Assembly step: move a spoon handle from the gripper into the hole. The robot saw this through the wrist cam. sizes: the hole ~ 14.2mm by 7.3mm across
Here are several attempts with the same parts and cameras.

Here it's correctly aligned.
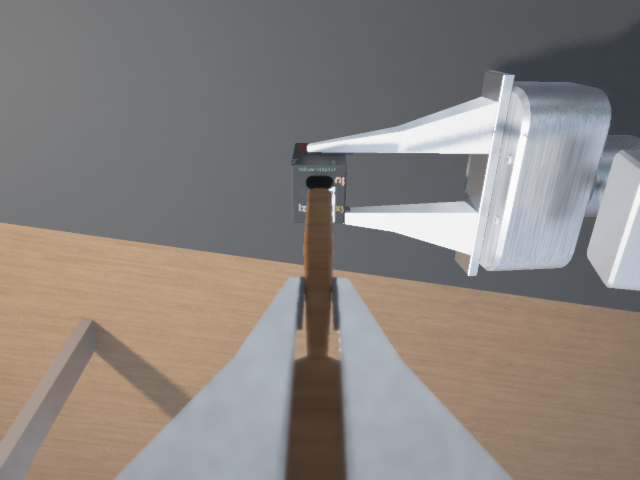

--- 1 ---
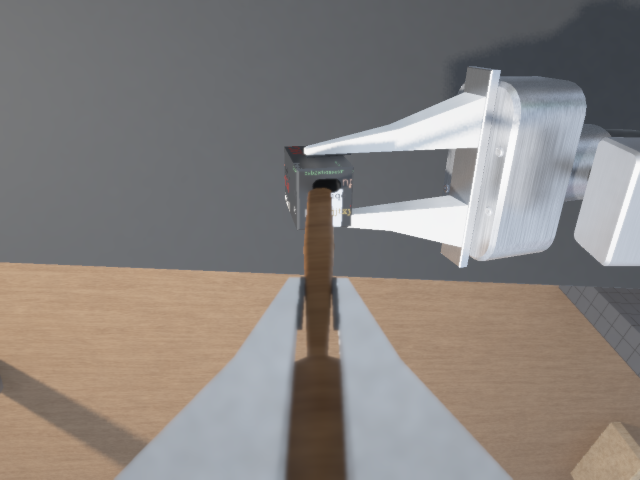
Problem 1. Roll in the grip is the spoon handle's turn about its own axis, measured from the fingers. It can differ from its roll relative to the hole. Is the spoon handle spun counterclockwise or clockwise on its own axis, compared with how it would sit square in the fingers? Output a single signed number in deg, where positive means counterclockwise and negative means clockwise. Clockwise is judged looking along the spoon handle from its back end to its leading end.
+6
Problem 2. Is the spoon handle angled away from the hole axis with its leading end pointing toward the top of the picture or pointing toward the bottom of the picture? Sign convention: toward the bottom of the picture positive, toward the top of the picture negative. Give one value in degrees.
0
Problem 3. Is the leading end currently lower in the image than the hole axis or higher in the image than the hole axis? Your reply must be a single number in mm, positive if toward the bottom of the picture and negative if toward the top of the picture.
+1.5
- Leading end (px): [319, 190]
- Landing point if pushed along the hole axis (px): [318, 189]

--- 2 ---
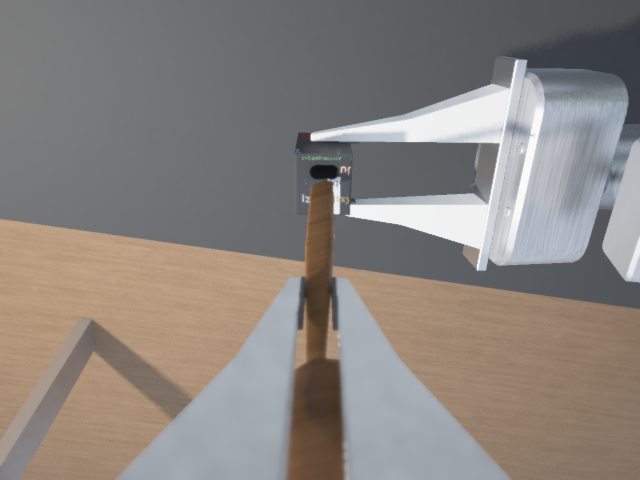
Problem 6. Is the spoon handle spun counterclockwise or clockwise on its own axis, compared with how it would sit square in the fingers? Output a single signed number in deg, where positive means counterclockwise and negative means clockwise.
+21
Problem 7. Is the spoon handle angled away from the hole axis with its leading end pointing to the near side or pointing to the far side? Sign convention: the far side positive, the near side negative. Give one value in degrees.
-2
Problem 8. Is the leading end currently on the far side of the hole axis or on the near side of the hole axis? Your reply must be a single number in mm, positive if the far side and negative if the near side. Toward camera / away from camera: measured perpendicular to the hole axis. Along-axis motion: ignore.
+4.1
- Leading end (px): [322, 183]
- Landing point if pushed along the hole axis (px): [322, 180]

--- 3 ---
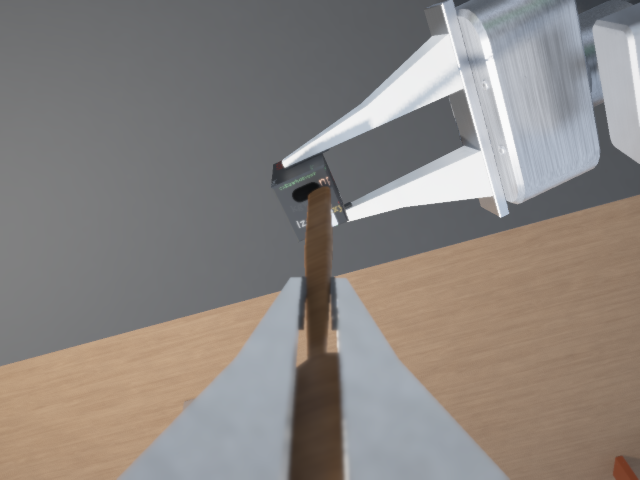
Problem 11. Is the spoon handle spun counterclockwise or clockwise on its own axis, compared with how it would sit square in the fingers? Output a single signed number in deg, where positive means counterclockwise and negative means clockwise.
+27
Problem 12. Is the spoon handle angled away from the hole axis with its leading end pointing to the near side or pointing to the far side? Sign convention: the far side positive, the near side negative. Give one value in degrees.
-1
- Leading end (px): [319, 190]
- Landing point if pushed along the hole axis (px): [319, 190]

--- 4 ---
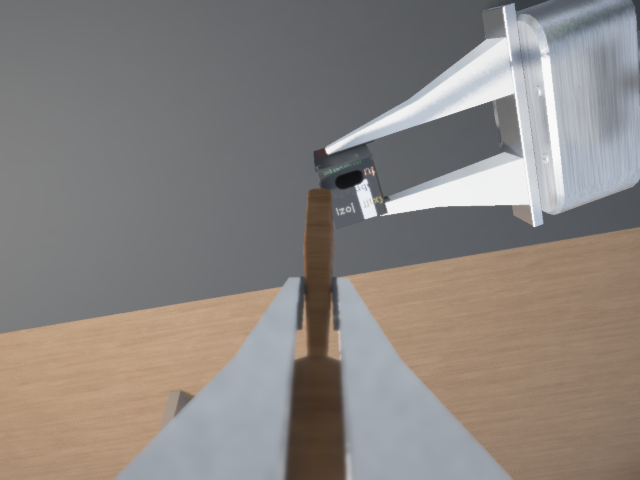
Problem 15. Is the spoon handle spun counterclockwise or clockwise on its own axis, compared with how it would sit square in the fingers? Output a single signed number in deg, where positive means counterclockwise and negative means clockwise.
0
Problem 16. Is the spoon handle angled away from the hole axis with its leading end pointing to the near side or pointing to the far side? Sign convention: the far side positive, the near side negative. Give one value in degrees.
-2
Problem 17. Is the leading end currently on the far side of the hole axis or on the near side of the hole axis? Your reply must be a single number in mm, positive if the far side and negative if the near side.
+1.7
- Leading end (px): [319, 190]
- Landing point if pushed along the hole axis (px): [319, 190]
